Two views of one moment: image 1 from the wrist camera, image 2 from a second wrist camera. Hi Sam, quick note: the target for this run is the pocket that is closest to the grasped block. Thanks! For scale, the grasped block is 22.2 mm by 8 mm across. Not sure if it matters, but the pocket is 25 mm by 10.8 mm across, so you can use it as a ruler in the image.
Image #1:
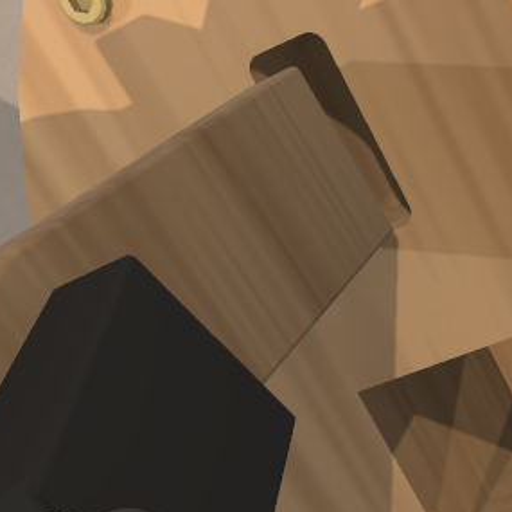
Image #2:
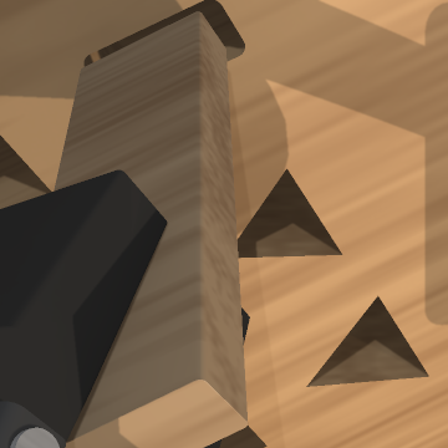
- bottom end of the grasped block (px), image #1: (320, 163)
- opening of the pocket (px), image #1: (331, 142)
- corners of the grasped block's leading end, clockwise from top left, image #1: (241, 91), (296, 64), (395, 231), (342, 254)
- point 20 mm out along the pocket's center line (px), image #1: (260, 188)
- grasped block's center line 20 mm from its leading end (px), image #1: (254, 220)
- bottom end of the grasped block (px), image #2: (154, 60)
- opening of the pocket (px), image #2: (166, 55)
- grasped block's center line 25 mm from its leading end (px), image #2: (148, 134)
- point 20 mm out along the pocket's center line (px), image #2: (167, 105)
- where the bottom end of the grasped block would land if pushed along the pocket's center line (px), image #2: (154, 53)
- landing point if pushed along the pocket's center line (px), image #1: (330, 156)

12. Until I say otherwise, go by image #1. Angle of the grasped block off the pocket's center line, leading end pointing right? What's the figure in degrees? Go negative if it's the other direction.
-2.4

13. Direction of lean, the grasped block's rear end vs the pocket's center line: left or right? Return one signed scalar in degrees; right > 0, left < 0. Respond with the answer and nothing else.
+2.4

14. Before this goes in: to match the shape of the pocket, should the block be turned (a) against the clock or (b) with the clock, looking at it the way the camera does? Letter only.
b

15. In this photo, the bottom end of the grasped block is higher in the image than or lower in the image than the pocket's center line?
lower

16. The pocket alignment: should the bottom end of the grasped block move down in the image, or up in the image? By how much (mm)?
up, 1.8 mm

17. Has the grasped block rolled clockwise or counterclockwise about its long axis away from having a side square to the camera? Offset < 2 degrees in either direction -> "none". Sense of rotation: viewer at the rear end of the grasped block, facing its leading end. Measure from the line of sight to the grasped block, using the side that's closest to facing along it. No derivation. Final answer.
clockwise

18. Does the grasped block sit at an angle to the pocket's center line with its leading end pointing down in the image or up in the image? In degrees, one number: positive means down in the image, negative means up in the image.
-2.3

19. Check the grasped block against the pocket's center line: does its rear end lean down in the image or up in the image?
down
